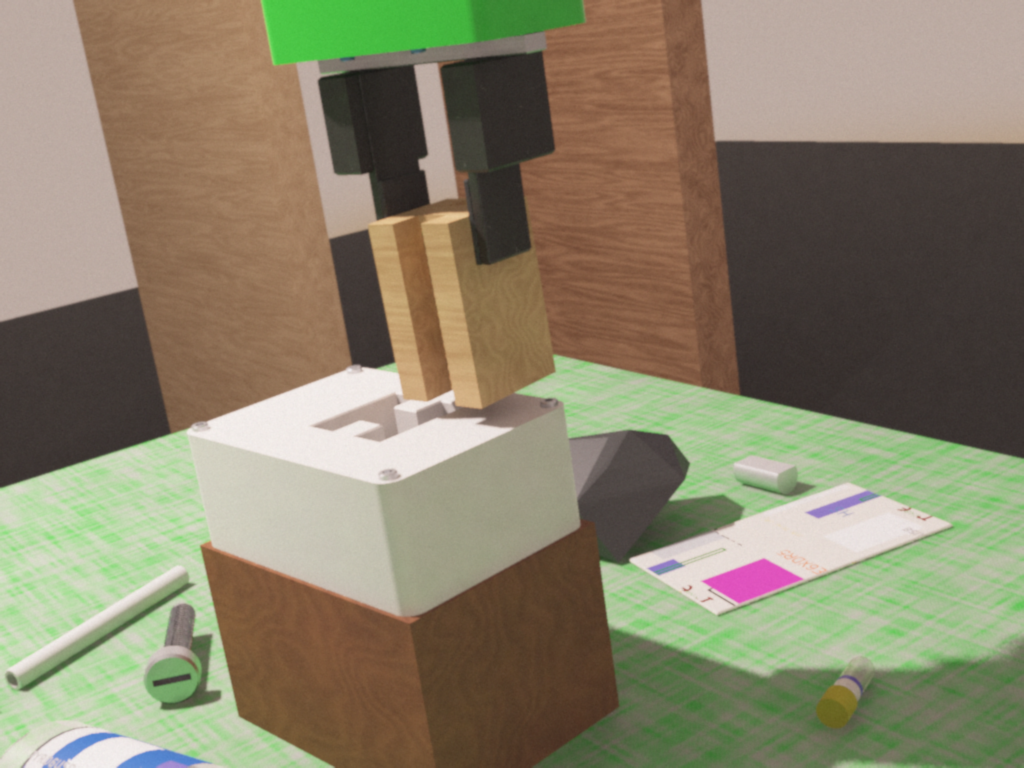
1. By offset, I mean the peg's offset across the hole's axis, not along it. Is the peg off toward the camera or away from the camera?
toward the camera

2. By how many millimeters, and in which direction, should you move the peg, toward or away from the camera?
6.1 mm away from the camera

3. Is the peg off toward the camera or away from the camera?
toward the camera

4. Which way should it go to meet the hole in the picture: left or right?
Left

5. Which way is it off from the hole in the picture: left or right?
Right

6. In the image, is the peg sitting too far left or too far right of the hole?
Right

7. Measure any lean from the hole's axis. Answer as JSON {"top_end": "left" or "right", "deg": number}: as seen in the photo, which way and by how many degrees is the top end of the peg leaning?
{"top_end": "left", "deg": 1.6}

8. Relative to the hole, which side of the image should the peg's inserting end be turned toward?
Left

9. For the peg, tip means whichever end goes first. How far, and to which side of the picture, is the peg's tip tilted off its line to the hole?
1.6° to the right
